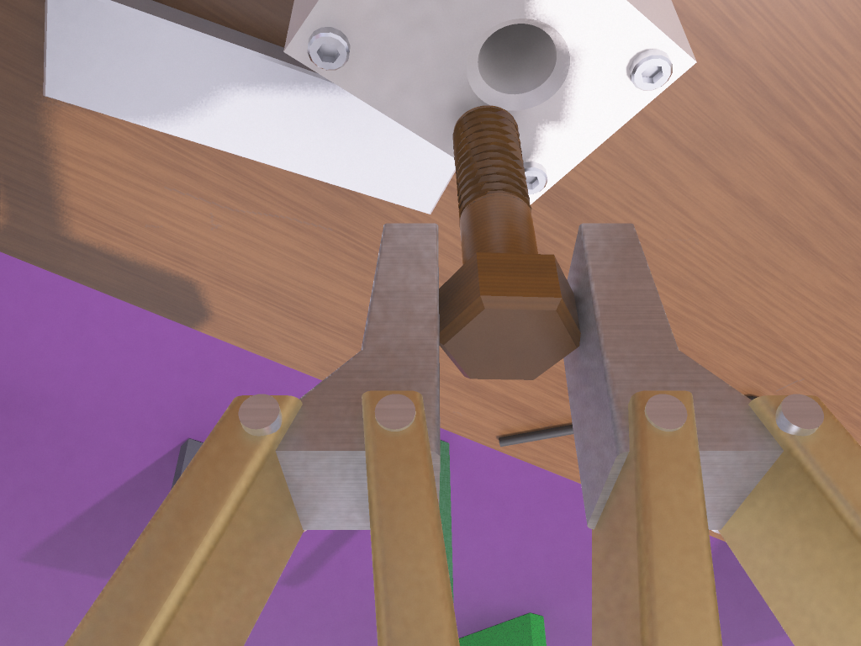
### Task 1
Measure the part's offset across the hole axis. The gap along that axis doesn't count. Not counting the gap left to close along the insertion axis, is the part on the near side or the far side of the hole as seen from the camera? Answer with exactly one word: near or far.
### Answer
far

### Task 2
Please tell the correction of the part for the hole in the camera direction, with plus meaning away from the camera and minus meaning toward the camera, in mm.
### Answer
-10 mm

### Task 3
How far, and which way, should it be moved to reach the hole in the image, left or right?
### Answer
7 mm right

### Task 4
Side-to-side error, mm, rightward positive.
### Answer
-7 mm

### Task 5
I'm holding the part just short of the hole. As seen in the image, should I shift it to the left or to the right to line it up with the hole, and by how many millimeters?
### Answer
To the right, 7 mm
